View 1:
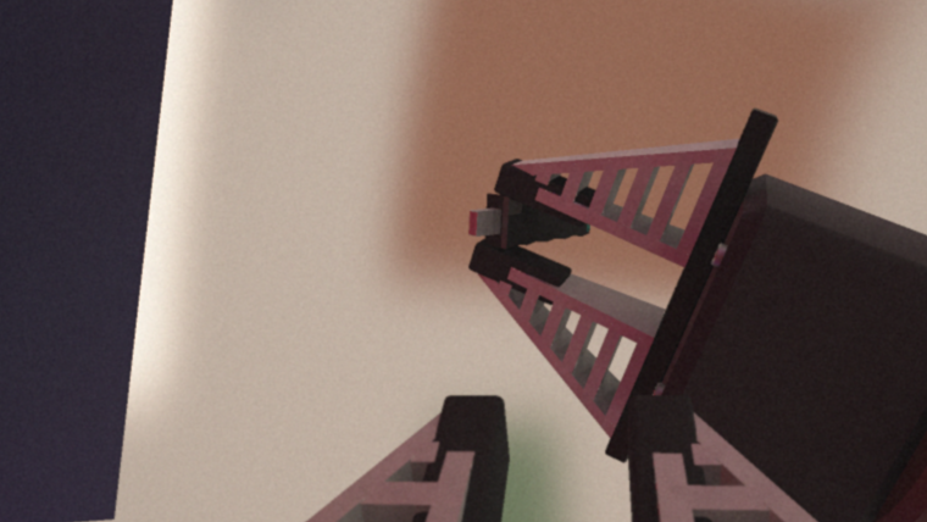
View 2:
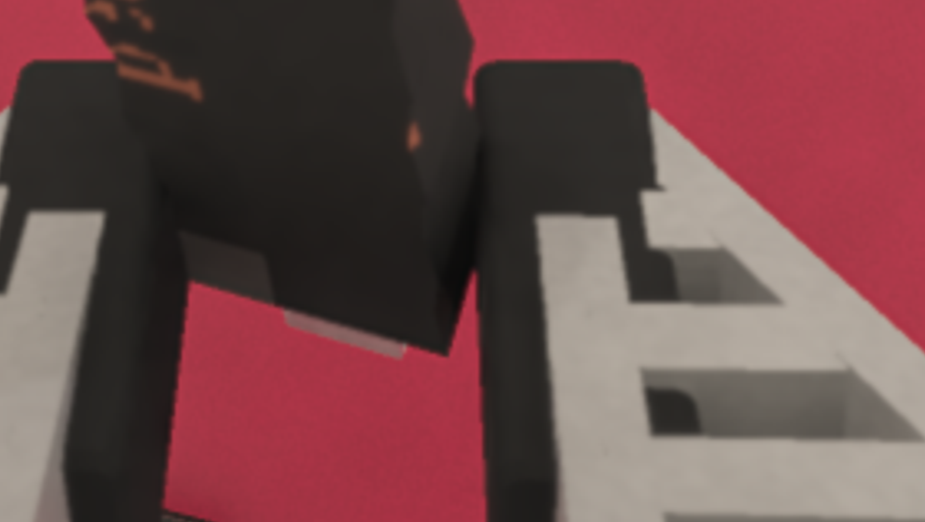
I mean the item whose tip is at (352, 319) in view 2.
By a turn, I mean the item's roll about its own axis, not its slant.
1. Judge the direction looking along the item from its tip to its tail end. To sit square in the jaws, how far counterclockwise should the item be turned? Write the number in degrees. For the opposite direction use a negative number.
-17
